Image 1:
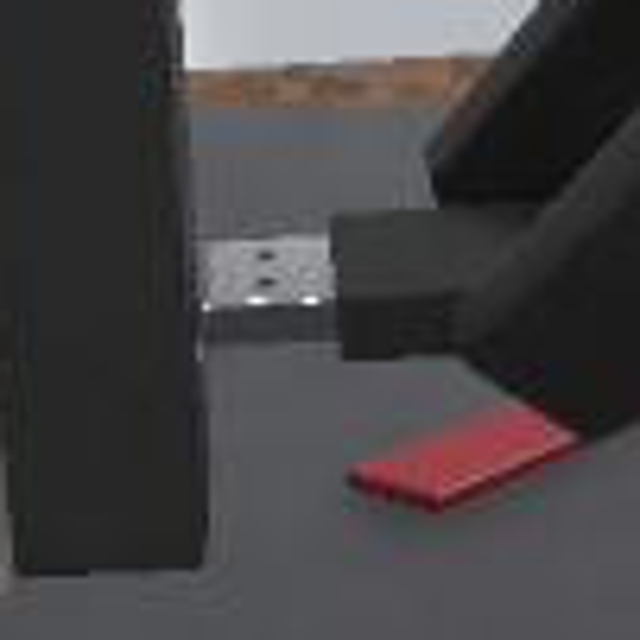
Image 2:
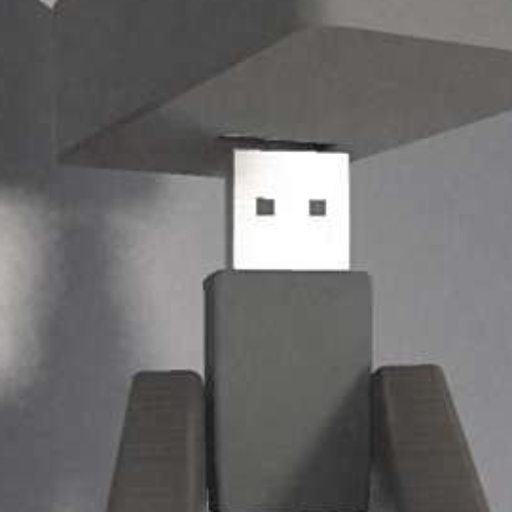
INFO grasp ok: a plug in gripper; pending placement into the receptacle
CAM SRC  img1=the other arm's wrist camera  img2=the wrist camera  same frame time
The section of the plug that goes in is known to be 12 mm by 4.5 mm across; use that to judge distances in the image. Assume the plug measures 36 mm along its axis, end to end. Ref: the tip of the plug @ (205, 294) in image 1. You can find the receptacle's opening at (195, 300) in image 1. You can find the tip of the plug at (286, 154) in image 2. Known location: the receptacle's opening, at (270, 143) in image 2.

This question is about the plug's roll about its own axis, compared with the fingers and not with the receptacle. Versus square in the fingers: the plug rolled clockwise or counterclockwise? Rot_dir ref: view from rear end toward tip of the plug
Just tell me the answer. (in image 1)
Clockwise

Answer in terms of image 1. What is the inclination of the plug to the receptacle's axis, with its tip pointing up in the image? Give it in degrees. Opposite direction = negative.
0.0

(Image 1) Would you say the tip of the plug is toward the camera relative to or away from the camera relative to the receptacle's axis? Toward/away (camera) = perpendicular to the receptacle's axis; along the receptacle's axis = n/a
Away

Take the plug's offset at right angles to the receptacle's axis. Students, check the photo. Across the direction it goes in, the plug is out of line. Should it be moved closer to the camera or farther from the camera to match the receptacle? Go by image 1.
Closer

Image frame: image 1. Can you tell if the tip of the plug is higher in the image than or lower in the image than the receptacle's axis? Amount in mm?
0.5 mm higher

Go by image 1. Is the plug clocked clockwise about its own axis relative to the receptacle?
No
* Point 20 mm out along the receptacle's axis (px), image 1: (414, 287)
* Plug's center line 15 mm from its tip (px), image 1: (367, 285)
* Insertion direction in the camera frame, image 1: [-0.99, 0.05, 0.09]
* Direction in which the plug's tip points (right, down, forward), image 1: [-0.99, 0.05, 0.09]
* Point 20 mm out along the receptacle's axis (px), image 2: (271, 343)
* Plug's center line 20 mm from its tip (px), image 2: (287, 352)
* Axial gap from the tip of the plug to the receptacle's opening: 0.9 mm
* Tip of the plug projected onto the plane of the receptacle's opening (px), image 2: (286, 145)
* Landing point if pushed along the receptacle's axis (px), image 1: (195, 295)
